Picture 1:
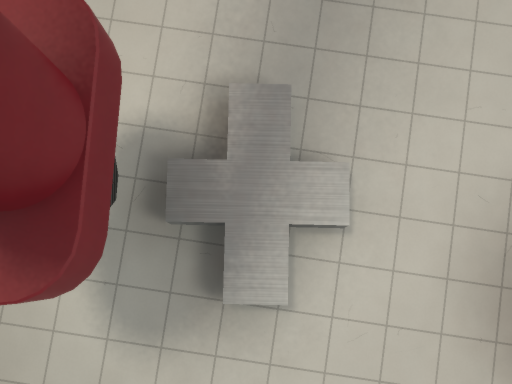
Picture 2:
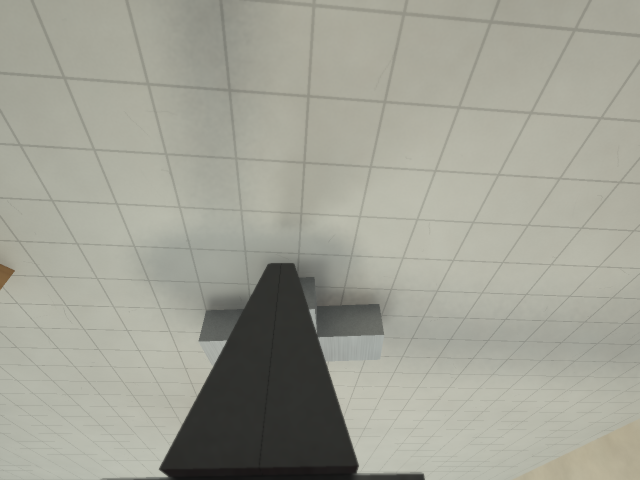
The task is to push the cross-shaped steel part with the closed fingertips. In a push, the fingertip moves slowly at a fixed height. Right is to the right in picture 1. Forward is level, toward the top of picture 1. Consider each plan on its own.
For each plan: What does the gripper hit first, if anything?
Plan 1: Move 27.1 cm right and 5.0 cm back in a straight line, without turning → The cross-shaped steel part
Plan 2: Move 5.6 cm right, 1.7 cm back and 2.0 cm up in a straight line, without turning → Nothing
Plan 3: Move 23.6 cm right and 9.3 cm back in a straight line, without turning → The cross-shaped steel part
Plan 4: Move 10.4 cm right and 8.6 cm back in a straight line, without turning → The cross-shaped steel part
